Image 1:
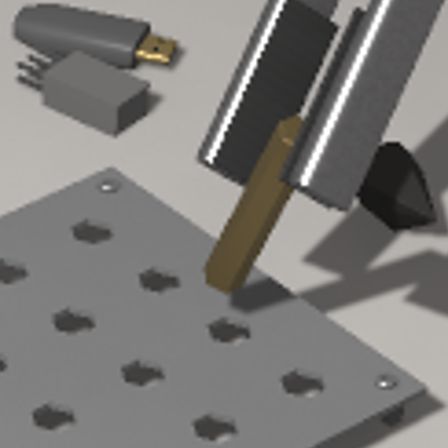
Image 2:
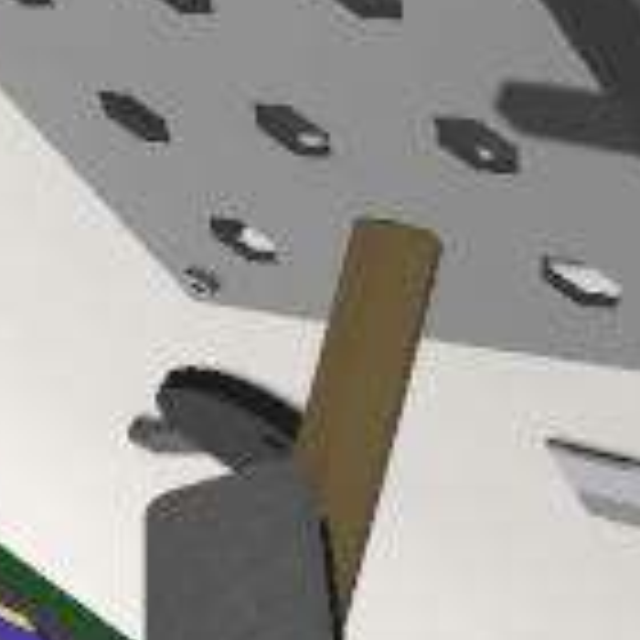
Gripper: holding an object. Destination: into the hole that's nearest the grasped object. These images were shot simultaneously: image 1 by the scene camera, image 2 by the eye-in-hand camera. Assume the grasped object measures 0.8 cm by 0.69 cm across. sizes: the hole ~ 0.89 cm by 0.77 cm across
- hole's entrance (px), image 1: [230, 330]
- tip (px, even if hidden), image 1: [222, 278]
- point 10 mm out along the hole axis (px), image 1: [233, 288]
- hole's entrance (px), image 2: [476, 145]
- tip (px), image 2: [400, 228]
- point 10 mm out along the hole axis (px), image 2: [424, 241]
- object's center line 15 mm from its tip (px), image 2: [354, 407]
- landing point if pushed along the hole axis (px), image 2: [458, 124]
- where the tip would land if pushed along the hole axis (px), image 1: [218, 323]
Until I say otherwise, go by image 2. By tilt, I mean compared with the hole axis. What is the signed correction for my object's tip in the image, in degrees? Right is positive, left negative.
15.0°
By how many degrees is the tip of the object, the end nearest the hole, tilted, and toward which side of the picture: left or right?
15.0° to the left
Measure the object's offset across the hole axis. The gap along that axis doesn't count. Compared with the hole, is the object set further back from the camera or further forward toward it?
Further forward
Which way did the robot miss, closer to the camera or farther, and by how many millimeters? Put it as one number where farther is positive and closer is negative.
-1.8 mm
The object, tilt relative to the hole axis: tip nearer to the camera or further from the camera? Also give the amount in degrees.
15.8° nearer
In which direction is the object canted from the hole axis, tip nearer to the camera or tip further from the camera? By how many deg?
15.8° nearer
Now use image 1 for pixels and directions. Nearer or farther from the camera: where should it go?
nearer
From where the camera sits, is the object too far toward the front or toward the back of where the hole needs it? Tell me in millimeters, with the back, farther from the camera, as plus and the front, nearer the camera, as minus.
+1.9 mm
